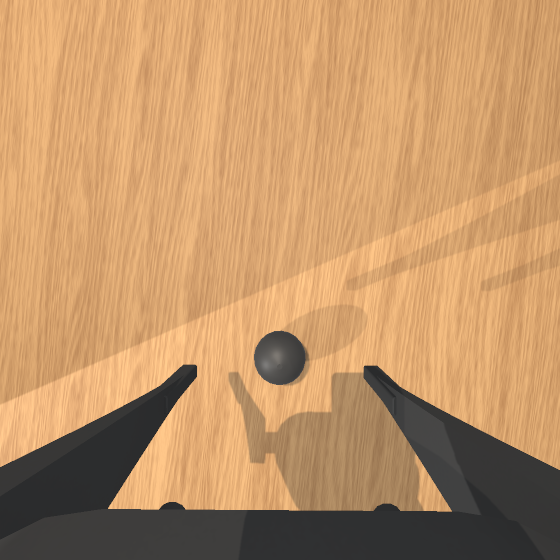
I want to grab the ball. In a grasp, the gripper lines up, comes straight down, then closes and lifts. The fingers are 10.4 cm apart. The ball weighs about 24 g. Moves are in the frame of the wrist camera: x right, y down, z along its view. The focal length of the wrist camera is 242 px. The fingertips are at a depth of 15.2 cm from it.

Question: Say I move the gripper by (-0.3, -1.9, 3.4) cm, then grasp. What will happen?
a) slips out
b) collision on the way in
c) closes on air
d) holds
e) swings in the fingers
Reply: c

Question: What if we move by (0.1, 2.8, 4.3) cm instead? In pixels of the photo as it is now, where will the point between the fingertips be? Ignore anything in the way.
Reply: (281, 386)

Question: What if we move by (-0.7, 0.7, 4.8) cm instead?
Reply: (271, 357)

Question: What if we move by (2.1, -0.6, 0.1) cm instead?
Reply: (313, 361)

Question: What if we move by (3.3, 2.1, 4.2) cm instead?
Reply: (320, 377)
